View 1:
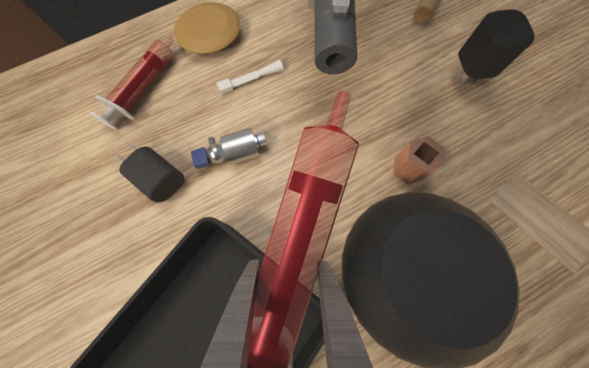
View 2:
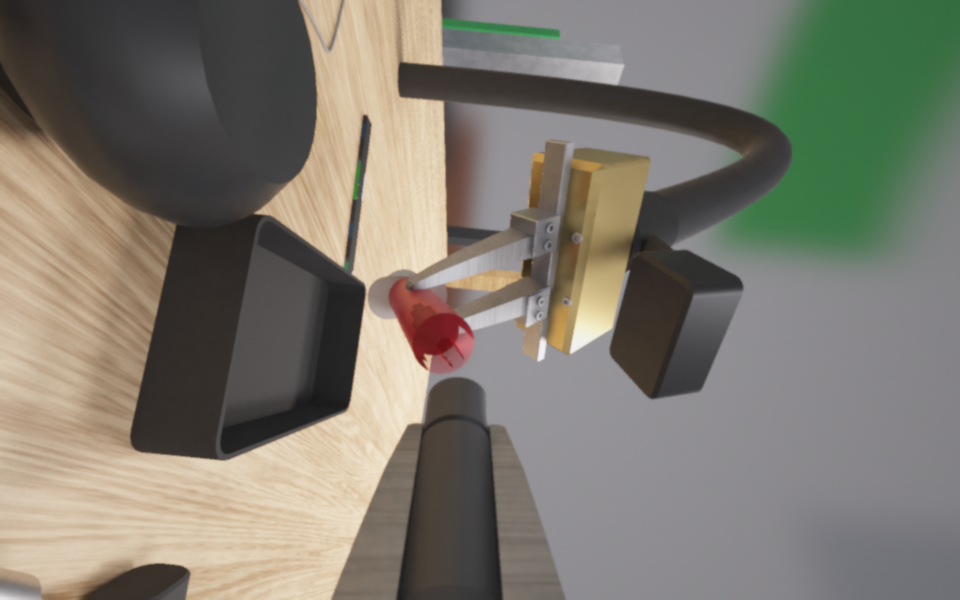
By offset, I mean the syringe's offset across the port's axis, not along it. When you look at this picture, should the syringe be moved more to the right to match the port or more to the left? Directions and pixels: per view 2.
right

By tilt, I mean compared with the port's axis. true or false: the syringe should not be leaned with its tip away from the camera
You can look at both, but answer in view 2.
false

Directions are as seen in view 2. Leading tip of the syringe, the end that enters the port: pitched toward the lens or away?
Toward the lens

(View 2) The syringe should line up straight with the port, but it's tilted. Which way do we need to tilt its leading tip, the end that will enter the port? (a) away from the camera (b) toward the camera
a

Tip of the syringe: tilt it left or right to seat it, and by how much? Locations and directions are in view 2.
Left by 15°

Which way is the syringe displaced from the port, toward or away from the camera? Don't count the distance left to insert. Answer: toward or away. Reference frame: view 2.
toward

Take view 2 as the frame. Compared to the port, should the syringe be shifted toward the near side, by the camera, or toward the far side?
Toward the far side, 3 mm.
